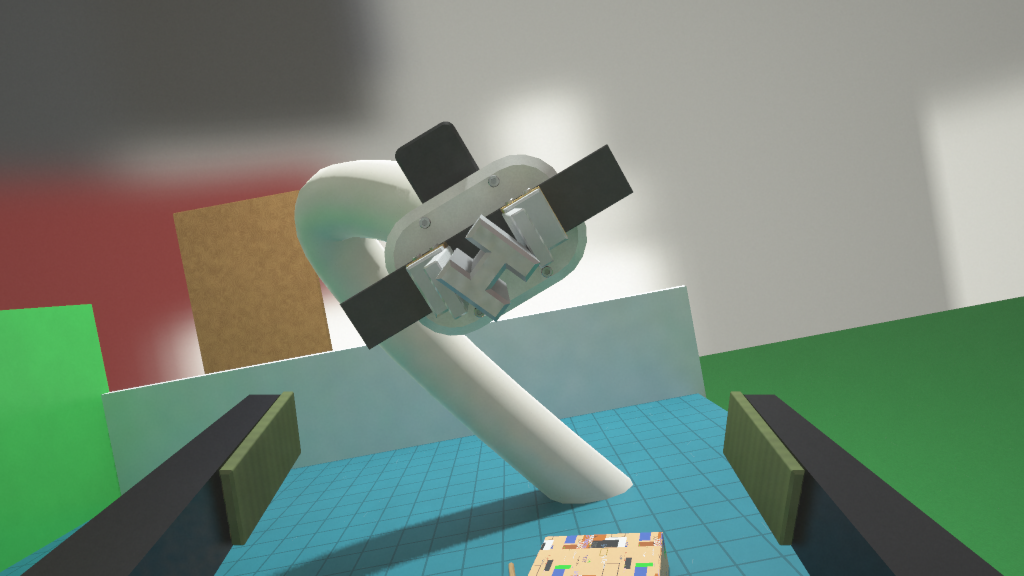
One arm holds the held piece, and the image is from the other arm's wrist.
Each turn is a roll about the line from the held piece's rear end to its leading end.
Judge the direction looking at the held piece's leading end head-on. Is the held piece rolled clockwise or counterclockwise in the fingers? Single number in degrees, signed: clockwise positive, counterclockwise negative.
-23

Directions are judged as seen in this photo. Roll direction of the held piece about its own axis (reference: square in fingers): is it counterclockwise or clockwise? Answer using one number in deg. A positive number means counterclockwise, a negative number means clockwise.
23

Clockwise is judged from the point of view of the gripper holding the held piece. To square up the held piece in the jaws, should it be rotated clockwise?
No

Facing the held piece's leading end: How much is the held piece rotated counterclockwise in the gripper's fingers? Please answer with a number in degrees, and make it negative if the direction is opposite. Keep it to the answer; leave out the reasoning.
23
